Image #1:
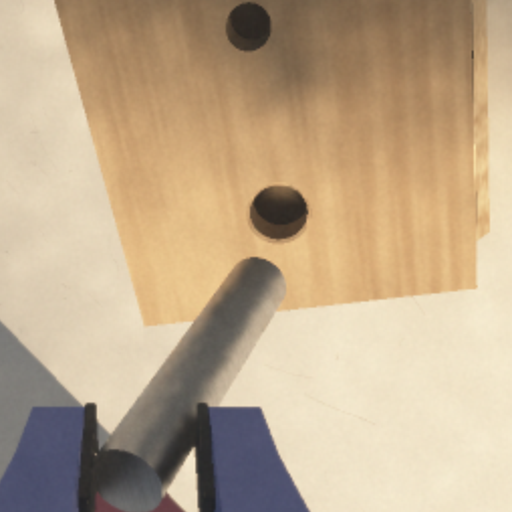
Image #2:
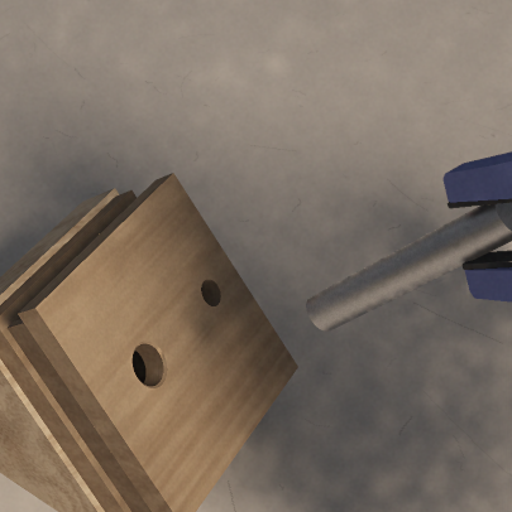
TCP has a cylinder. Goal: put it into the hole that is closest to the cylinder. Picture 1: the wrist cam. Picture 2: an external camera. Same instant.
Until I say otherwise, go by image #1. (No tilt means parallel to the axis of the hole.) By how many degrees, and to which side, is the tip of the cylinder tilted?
12° to the right
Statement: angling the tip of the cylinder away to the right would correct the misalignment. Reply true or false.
false
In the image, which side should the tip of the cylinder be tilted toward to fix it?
Left
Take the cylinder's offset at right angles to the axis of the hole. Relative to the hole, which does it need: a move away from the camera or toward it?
away
